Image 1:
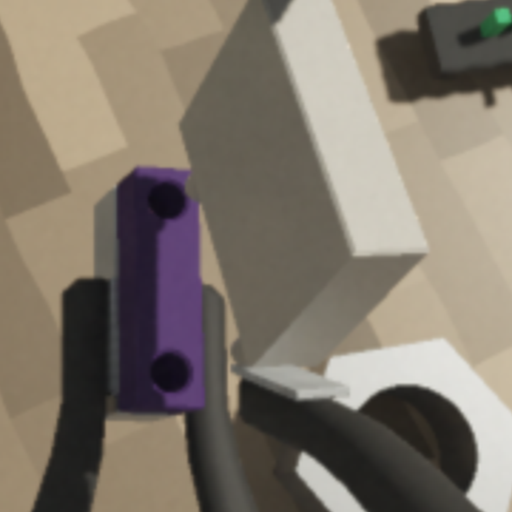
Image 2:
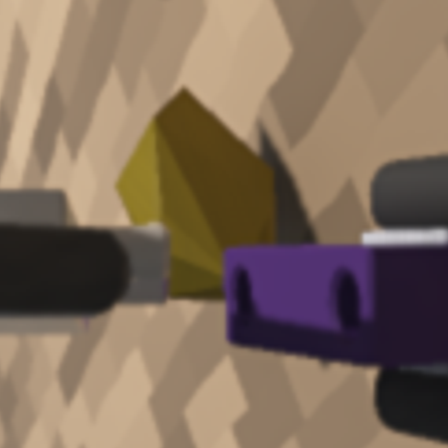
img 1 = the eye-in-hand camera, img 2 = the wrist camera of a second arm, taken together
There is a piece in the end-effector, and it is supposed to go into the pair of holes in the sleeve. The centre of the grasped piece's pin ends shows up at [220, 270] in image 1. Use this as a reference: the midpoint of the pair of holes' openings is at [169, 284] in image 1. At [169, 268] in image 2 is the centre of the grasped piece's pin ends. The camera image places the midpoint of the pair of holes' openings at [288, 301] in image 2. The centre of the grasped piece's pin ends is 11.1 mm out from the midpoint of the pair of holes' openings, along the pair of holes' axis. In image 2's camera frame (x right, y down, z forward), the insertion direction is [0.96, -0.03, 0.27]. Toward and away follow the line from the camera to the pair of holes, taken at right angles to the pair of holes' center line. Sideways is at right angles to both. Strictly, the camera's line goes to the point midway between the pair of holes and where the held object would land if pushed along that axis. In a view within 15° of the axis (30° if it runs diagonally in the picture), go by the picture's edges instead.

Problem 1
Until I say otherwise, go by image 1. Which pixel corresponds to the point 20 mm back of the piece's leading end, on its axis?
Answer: [279, 190]
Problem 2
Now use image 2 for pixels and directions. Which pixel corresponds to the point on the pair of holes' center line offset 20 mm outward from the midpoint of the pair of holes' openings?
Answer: [72, 310]
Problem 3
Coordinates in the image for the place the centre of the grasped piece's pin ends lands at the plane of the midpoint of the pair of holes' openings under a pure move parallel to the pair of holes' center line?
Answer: [287, 264]
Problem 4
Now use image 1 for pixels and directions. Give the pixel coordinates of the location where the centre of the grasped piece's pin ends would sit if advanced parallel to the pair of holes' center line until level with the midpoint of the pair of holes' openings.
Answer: [191, 285]
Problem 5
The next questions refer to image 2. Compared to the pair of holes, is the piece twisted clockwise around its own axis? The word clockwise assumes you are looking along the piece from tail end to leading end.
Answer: No
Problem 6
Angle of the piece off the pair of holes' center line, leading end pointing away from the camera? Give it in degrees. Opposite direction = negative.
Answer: -17
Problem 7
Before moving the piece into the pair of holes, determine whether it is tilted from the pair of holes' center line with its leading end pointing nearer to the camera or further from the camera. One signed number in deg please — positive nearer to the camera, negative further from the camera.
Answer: 17
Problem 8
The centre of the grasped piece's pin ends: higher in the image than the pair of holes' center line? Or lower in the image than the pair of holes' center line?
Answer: Higher
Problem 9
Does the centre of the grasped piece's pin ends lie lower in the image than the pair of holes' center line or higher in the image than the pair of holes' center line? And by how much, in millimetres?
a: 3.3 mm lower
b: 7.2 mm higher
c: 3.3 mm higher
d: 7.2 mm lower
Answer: c
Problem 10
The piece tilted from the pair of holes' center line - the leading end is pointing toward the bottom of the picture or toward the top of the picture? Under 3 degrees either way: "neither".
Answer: neither
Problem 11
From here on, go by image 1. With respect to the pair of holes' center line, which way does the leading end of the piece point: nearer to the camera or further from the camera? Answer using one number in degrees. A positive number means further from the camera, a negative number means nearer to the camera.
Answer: -9
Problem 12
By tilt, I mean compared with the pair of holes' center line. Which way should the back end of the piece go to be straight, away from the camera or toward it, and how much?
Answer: Toward the camera, 9 degrees.
